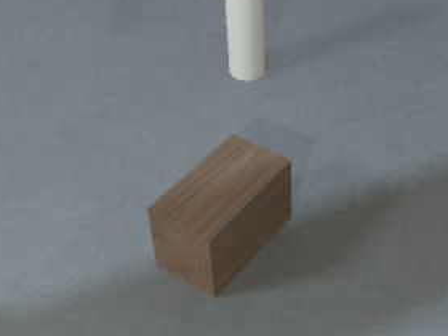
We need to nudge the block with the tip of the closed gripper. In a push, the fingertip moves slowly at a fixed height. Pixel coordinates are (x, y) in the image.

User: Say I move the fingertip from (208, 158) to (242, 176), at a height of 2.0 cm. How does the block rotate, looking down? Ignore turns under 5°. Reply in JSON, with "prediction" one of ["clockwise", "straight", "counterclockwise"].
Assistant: {"prediction": "clockwise"}
